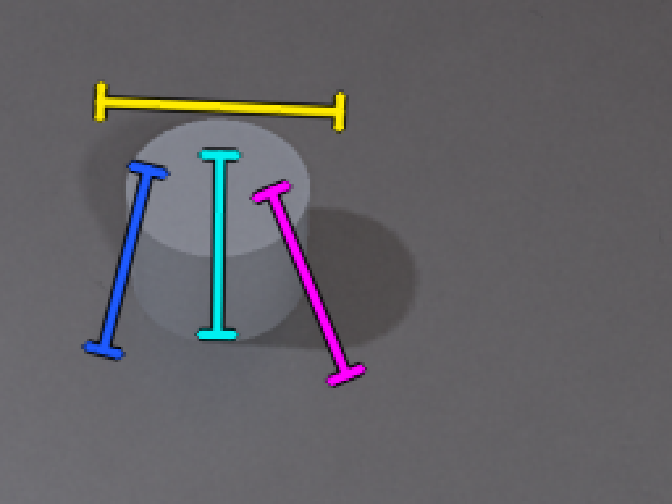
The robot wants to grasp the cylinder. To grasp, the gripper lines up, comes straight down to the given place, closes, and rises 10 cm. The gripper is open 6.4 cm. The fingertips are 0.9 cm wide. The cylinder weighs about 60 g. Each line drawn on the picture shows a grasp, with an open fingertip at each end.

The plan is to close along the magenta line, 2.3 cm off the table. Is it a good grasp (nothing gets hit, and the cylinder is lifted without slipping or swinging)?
No
